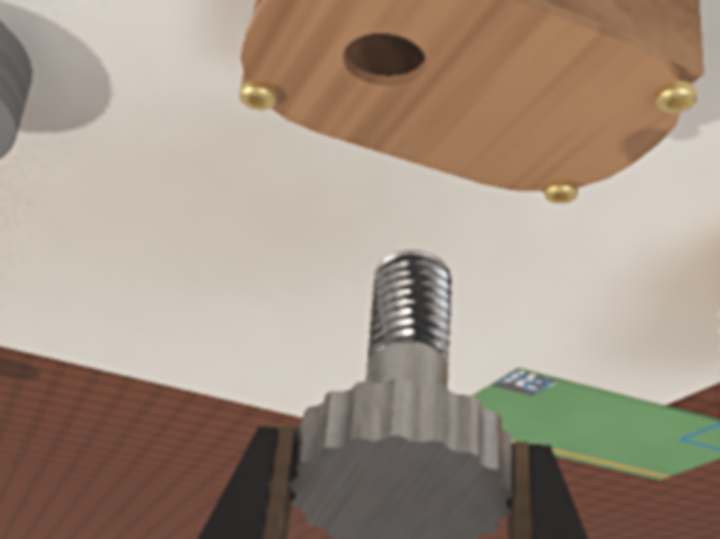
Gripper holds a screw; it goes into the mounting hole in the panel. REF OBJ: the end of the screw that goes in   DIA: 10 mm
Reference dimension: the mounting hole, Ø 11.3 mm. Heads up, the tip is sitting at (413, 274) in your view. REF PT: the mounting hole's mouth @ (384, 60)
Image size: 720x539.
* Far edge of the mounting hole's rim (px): (383, 85)

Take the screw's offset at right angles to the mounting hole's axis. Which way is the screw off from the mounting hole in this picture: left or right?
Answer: right

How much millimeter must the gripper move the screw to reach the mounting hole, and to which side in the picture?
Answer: 6 mm to the left
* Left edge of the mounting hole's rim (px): (342, 57)
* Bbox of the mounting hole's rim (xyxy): [342, 33, 426, 85]
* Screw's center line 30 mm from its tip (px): (401, 478)
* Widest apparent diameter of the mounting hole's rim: 84 px
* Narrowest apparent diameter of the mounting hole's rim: 52 px
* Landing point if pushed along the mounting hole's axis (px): (427, 86)
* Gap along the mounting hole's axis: 29 mm

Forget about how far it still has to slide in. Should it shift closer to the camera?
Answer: Yes

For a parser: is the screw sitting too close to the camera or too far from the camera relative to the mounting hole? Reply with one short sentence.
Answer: It is too far from the camera.

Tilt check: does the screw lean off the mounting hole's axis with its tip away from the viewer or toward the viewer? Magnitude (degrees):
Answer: Away, 15 degrees

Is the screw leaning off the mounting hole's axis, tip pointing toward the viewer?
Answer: No
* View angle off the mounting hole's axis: 52 degrees
